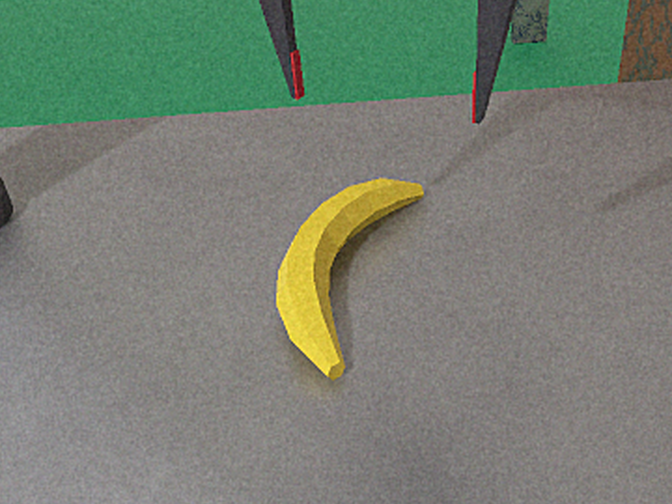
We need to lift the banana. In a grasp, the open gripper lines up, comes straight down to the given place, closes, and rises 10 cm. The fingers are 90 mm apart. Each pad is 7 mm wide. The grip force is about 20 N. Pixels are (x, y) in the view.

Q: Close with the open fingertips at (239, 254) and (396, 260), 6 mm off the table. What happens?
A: It's held firmly, and lifts cleanly.
